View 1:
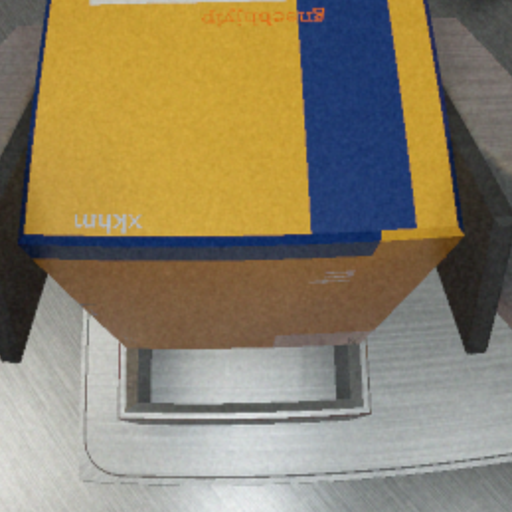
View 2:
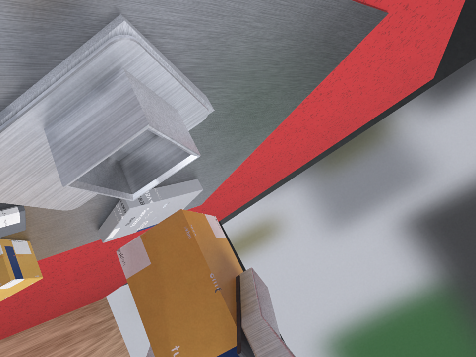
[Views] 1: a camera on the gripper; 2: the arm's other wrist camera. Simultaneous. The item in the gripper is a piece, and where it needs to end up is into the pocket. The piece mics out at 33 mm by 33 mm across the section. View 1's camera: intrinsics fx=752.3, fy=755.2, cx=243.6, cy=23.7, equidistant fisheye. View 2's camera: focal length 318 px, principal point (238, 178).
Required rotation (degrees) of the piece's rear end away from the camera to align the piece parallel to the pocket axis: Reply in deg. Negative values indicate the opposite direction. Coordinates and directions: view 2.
0
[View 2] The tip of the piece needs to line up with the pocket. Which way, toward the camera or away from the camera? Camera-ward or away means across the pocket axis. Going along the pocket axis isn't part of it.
toward
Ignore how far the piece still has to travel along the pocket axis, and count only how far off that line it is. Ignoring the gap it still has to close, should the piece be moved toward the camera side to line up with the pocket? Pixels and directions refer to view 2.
Yes
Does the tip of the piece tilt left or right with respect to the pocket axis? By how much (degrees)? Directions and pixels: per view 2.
0°
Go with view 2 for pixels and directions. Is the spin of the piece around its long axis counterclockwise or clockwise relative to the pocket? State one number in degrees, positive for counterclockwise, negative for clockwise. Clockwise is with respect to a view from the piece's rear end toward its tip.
0
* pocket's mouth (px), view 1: (242, 299)
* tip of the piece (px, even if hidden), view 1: (241, 239)
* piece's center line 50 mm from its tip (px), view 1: (238, 80)
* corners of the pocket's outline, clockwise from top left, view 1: (140, 202), (339, 198), (352, 397), (136, 402)
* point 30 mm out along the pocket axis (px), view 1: (242, 261)
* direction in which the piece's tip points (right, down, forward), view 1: [0.00, 0.53, 0.85]
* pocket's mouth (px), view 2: (139, 169)
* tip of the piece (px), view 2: (169, 231)
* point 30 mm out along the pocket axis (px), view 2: (164, 226)
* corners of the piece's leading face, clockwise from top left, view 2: (117, 249), (180, 208), (213, 215), (161, 248)
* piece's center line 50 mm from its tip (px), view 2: (219, 344)
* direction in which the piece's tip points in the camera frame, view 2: [-0.46, -0.82, 0.33]
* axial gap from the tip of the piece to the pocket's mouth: 0.0323 m
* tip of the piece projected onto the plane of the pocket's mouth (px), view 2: (143, 171)
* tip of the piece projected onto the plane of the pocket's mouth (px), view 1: (241, 284)
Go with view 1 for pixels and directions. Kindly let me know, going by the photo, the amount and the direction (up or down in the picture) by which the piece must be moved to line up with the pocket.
Down, 2.8 mm
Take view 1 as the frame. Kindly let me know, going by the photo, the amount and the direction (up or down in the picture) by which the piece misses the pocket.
Up, 2.8 mm
